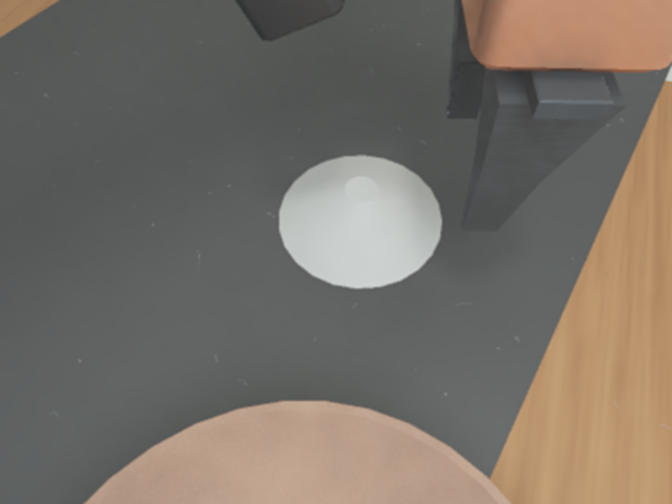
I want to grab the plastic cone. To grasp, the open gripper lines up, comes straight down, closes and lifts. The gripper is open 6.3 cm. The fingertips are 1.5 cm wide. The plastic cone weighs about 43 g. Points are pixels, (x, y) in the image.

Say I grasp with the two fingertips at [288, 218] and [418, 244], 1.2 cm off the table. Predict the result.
It slips out of the fingers as they lift.
